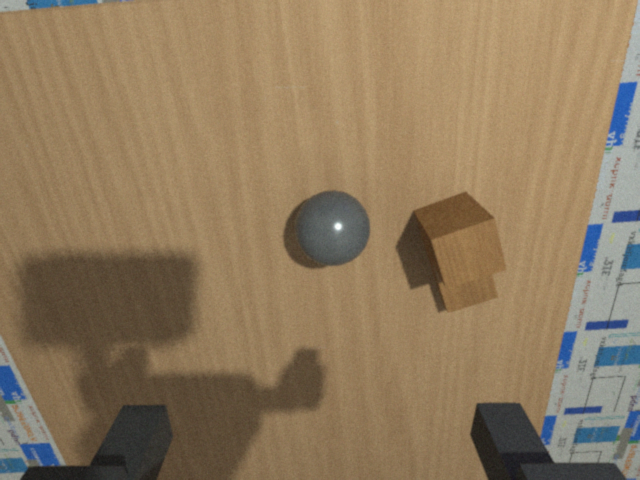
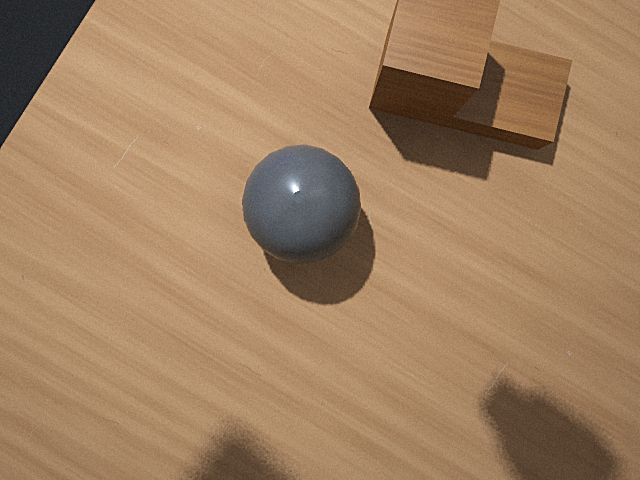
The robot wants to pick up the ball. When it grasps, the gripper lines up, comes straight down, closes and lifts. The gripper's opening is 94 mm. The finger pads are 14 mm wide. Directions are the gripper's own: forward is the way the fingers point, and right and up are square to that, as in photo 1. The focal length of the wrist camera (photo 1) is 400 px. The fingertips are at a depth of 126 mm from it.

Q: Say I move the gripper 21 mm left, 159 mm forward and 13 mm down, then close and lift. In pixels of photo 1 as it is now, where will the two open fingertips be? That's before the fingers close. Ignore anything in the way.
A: (220, 240) and (357, 239)

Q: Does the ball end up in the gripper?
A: No.
